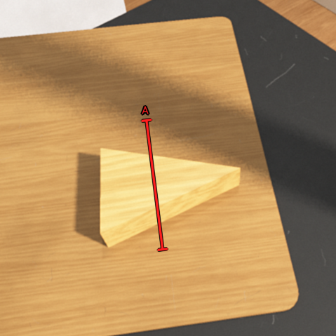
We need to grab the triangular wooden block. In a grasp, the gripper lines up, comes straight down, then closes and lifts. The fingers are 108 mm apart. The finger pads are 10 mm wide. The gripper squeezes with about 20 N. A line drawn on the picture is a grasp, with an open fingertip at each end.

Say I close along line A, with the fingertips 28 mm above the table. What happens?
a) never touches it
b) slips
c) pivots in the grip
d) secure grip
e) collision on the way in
a
